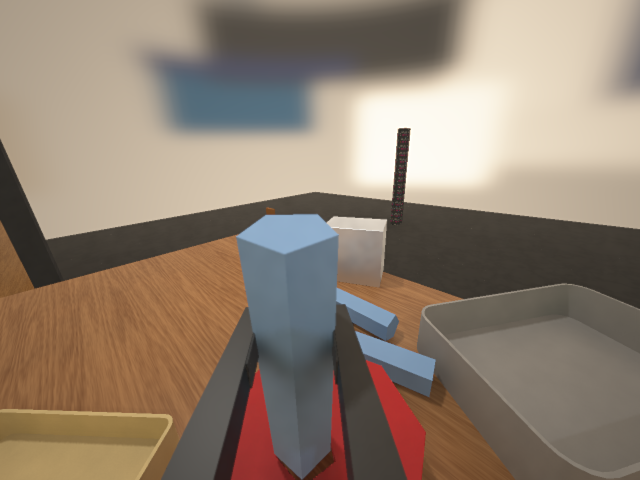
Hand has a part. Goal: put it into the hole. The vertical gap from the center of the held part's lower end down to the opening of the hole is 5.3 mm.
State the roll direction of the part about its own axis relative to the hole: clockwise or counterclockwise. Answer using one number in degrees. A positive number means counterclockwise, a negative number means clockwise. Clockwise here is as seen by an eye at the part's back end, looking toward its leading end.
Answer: 7
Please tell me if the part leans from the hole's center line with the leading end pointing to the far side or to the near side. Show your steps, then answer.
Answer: If it were straight, the part would be seen about 30° from end-on
It's seen about 23° from end-on
Its back end leans 30 - 23 = 7° to the near side, so its leading end points to the far side
So: far side
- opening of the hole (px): [306, 447]
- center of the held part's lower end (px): [302, 441]
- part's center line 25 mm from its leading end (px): [301, 416]
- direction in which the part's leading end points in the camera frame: [0.00, 0.90, 0.44]
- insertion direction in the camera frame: [0.03, 0.94, 0.34]
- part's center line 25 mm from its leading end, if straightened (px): [300, 410]
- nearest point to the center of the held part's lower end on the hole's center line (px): [306, 441]
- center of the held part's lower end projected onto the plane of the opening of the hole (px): [303, 447]
